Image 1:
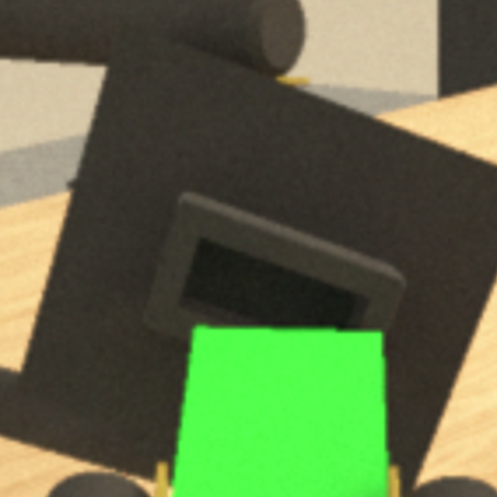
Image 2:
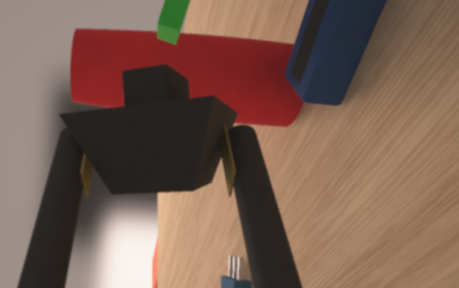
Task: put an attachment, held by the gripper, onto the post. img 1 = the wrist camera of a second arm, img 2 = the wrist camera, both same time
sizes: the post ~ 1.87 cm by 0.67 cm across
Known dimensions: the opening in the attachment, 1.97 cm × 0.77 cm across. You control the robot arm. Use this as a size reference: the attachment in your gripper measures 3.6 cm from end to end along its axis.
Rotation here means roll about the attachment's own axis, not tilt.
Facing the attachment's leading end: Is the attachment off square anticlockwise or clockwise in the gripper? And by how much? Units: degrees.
18 deg clockwise
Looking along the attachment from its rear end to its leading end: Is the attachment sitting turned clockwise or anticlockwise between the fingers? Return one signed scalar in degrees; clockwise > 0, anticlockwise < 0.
-18
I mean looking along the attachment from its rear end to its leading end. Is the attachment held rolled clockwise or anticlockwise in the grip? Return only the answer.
Anticlockwise
